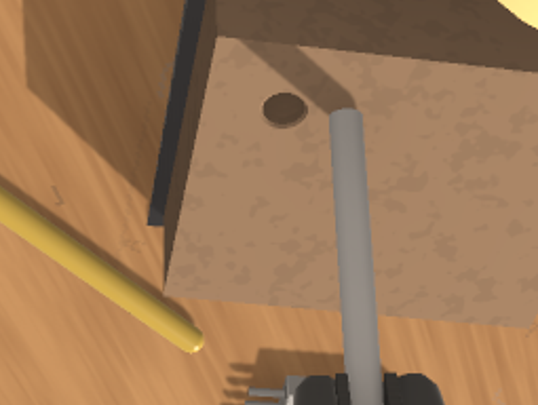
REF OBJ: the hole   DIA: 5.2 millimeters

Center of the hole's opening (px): (283, 110)
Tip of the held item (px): (345, 116)
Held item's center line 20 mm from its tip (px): (356, 270)
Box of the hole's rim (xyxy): [262, 94, 304, 126]
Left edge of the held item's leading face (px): (328, 117)
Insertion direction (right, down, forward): [-0.01, -0.77, 0.64]

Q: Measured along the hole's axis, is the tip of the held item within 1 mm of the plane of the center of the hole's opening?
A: Yes
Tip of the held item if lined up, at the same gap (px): (284, 115)
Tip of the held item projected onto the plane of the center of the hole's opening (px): (344, 111)

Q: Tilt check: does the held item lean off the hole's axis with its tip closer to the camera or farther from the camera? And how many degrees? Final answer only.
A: 20° closer

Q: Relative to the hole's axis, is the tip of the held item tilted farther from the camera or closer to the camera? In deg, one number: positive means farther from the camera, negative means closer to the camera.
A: -20

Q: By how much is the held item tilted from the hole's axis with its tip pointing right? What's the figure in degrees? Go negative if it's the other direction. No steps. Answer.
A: +2

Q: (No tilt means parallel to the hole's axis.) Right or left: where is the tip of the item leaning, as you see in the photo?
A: right

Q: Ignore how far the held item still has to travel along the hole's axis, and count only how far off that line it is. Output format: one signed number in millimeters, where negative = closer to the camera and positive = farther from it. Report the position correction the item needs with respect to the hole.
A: -1

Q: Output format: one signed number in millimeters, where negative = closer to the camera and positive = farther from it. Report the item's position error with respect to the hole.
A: 1

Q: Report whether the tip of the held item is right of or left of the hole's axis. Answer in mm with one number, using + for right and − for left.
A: +7

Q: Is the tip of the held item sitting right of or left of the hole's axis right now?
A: Right
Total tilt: 20°
